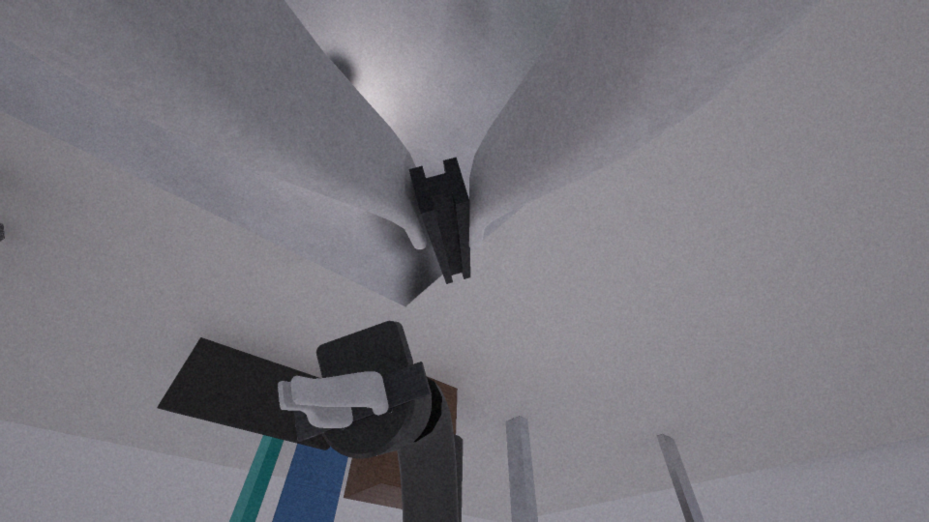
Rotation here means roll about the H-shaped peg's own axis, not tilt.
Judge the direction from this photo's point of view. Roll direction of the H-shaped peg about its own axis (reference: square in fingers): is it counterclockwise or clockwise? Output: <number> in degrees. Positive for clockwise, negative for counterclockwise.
-16
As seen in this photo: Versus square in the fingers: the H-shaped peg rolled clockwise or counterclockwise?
Counterclockwise
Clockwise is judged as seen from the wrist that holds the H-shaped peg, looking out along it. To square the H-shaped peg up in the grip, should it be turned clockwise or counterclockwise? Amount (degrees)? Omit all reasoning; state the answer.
Clockwise, 16°
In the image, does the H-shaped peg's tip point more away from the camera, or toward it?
Away
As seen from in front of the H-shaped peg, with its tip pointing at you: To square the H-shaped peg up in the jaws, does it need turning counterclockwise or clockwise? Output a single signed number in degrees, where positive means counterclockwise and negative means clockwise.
16
